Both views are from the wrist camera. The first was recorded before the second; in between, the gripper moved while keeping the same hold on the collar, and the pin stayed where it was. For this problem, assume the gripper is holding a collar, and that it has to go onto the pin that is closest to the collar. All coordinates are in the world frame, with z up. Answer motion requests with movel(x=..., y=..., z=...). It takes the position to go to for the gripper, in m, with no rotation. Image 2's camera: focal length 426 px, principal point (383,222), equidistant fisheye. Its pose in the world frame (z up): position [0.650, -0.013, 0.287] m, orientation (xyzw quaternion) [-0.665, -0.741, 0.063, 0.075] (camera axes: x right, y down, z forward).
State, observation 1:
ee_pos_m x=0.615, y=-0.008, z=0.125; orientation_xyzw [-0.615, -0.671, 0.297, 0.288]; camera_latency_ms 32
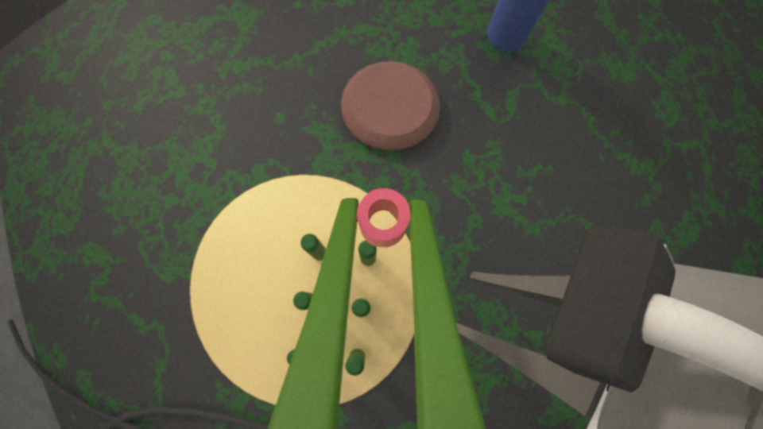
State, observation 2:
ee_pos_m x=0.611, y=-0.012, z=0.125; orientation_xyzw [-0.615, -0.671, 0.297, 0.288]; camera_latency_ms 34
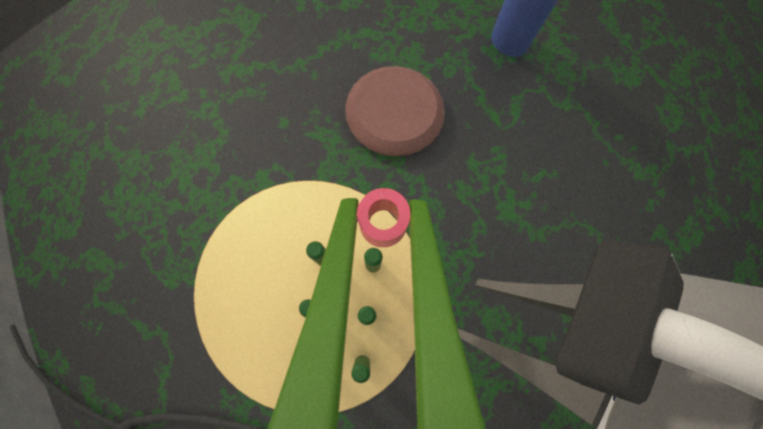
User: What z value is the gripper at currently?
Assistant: 0.125 m
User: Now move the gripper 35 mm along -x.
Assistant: movel(x=0.576, y=-0.012, z=0.125)
